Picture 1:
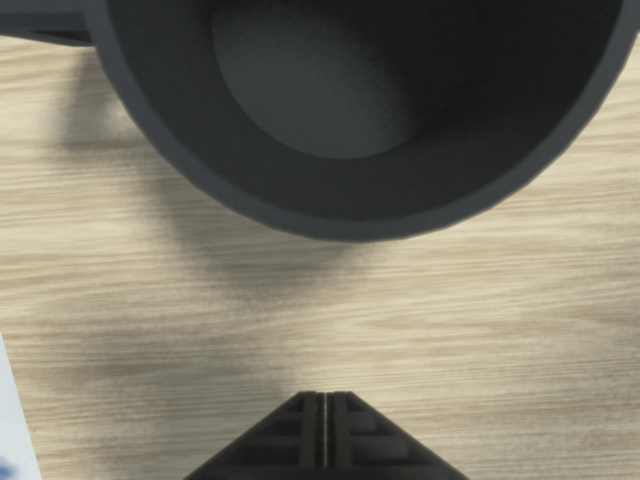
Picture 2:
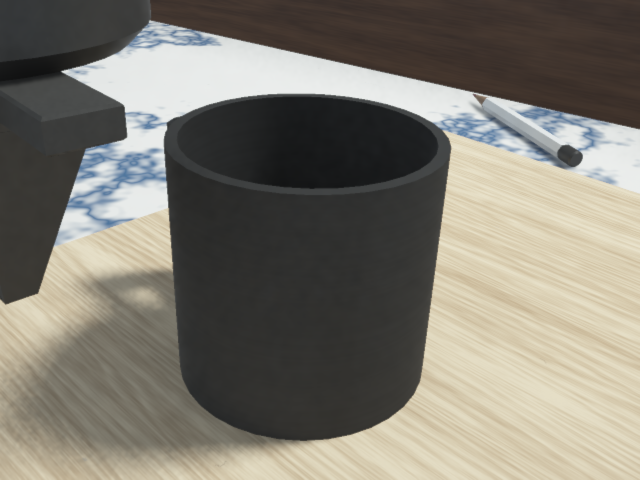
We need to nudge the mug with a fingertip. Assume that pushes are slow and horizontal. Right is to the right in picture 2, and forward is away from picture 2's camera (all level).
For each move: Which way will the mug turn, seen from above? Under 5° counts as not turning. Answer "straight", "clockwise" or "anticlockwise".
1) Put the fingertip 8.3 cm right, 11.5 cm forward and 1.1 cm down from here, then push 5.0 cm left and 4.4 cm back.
anticlockwise
